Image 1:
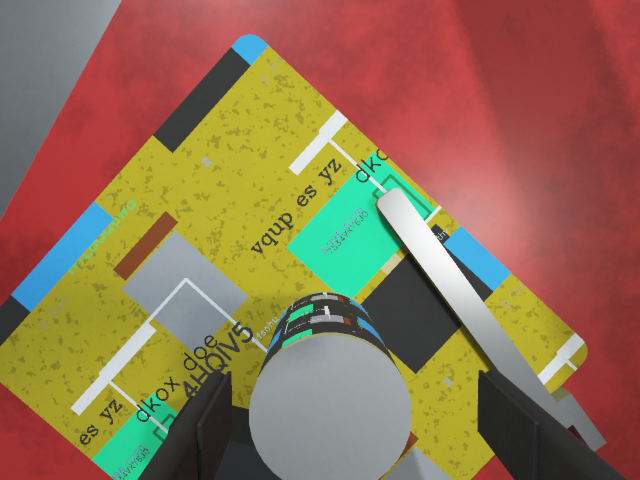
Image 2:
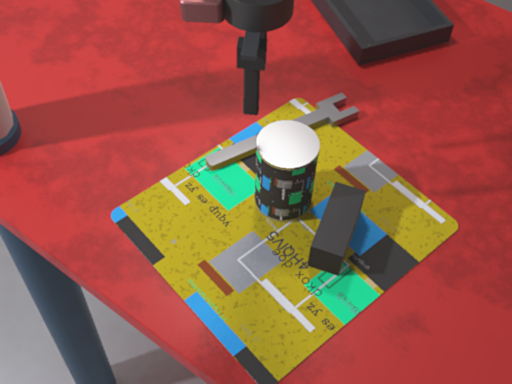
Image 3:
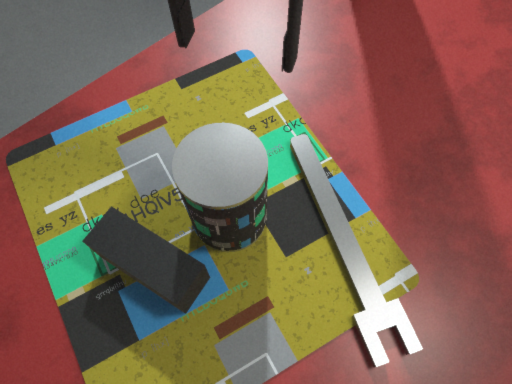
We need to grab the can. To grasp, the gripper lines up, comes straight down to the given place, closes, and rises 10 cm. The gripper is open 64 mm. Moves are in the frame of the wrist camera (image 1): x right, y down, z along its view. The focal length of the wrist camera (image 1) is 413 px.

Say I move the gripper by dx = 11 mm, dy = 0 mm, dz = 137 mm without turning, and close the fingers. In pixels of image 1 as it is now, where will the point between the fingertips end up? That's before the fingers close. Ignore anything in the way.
[354, 311]

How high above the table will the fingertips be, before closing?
50 mm

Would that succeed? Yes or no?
No

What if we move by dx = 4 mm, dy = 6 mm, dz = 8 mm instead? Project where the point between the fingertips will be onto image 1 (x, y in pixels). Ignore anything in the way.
[366, 410]

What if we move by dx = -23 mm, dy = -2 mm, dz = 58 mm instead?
[285, 339]

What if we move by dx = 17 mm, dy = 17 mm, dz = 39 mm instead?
[394, 405]

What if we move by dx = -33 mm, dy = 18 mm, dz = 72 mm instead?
[265, 379]

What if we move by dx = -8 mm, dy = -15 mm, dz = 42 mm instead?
[322, 313]

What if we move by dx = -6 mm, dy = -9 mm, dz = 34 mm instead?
[330, 335]

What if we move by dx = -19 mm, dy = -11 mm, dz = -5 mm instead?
[278, 365]
